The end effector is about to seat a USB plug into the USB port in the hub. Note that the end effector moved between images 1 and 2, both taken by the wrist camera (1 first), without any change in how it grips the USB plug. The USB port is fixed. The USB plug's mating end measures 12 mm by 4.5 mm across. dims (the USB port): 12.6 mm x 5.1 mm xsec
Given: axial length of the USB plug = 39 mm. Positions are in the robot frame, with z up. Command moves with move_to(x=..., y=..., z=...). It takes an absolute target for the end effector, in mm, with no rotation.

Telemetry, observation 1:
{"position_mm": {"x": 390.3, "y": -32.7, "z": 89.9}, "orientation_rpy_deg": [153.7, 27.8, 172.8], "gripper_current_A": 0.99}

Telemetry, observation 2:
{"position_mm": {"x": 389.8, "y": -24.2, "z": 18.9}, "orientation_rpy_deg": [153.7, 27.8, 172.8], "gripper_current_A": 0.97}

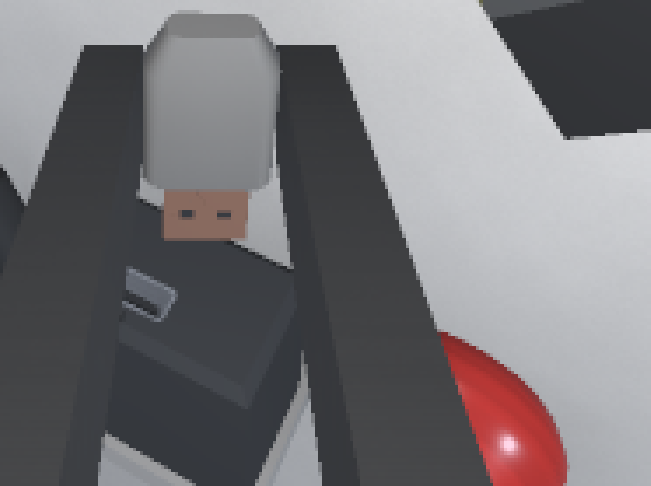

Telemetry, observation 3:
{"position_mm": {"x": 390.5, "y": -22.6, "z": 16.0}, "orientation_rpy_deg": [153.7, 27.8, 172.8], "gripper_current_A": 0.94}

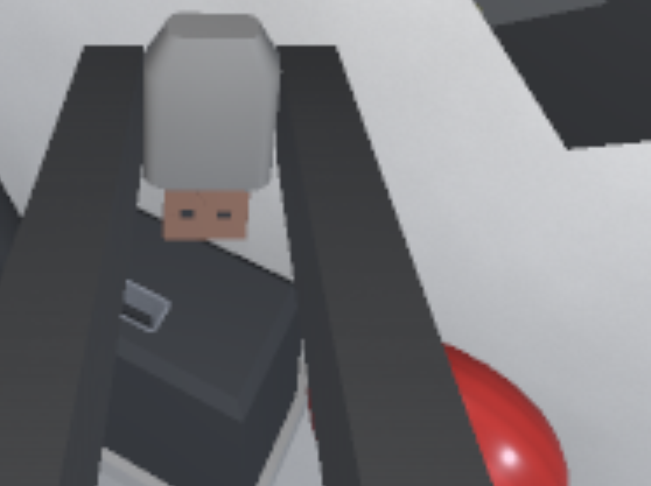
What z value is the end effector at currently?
16.0 mm
